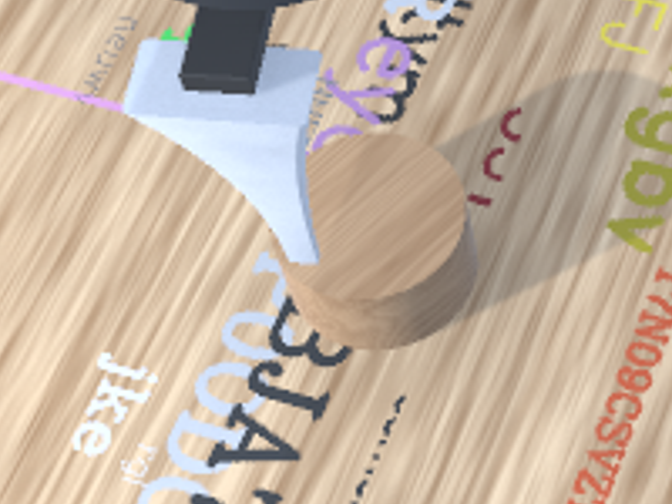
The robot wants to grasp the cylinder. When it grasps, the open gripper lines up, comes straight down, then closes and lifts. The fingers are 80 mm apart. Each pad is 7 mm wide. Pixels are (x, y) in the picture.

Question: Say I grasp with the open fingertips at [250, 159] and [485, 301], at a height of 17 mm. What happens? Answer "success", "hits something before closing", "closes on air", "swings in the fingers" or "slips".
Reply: success
